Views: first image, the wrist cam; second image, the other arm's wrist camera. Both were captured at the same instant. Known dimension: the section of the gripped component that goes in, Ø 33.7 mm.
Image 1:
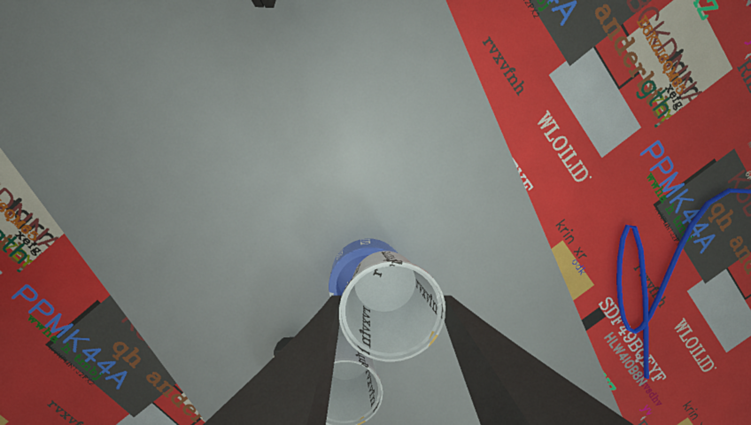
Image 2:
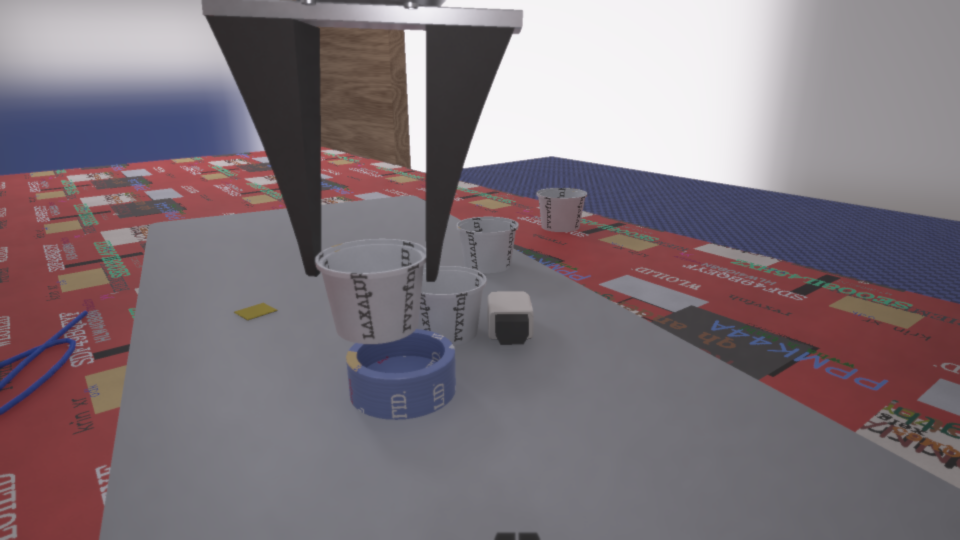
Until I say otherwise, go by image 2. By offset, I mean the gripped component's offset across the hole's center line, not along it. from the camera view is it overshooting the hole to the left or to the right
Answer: to the left

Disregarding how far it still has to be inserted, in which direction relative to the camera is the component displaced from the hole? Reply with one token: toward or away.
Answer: toward

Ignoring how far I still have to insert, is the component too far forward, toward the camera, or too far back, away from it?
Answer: It's too far forward.
